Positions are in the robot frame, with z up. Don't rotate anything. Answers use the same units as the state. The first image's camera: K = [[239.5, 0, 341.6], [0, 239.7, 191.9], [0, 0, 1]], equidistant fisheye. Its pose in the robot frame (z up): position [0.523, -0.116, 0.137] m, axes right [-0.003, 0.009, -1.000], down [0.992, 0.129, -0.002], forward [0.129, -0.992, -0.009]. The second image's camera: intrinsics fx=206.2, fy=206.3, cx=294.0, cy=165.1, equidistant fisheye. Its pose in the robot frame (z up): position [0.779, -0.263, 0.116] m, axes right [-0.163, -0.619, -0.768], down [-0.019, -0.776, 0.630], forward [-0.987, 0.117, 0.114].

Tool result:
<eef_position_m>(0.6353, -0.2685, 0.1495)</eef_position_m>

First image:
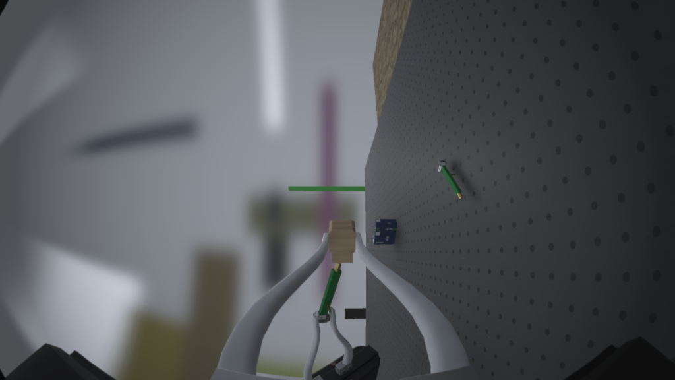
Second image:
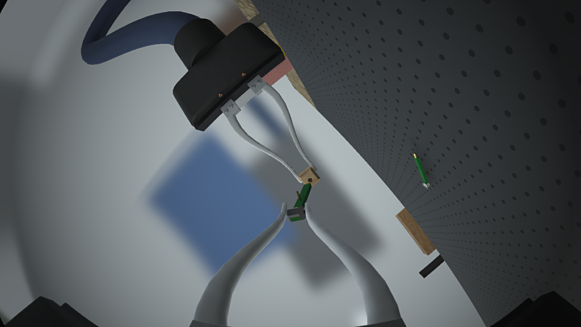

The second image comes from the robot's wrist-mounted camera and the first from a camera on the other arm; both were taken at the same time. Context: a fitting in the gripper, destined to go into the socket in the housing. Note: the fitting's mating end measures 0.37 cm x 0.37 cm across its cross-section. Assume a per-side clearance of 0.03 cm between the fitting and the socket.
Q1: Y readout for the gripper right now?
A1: -0.2685 m

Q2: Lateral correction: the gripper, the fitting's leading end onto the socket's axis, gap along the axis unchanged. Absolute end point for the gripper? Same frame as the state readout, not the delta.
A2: (0.6354, -0.2682, 0.1473)
